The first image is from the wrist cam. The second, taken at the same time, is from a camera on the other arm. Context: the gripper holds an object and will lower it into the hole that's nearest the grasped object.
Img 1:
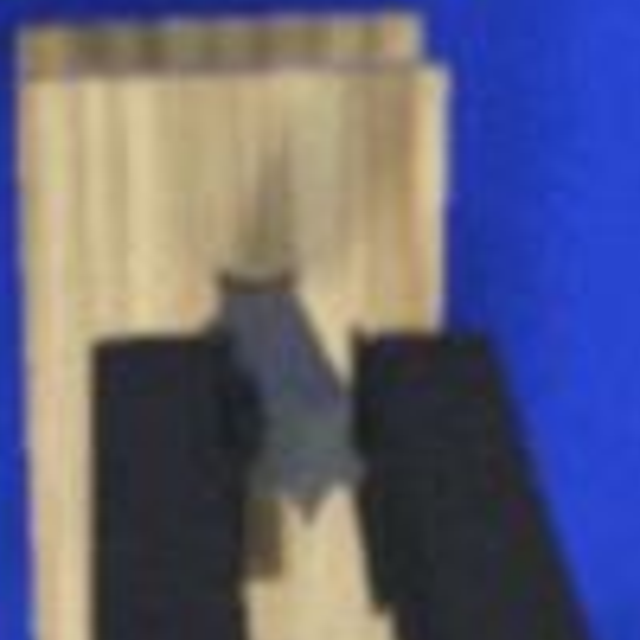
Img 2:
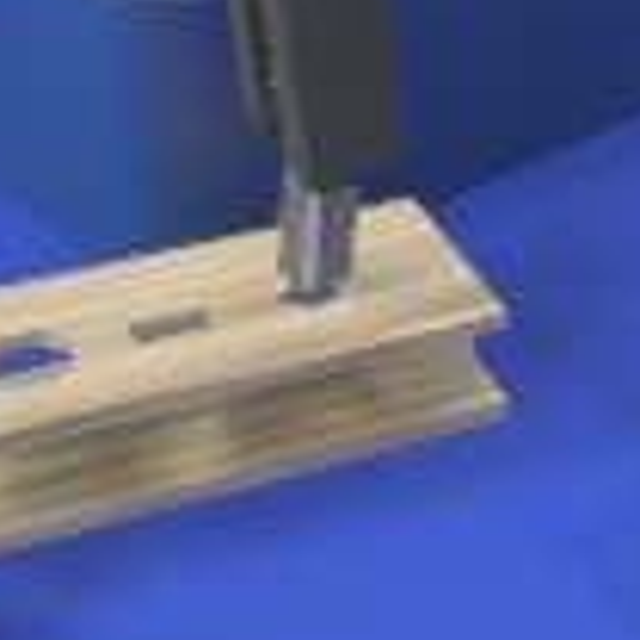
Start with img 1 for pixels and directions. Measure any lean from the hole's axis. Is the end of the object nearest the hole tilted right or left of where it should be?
left
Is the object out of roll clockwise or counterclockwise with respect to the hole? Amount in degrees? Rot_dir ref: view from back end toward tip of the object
0°
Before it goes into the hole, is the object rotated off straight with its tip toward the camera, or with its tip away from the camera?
It's rotated with its tip away from the camera.
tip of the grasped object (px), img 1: (253, 329)
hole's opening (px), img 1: (257, 319)
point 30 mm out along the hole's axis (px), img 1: (288, 470)
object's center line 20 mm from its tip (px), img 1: (283, 399)
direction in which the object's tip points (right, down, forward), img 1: [-0.03, -0.23, 0.97]
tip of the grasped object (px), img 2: (314, 269)
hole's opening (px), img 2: (313, 291)
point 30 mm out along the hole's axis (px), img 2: (299, 103)
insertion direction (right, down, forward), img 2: [0.05, 0.92, 0.38]
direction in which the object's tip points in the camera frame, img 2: [-0.08, 0.92, 0.38]
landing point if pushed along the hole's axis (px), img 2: (316, 289)
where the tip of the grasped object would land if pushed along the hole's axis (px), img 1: (250, 314)
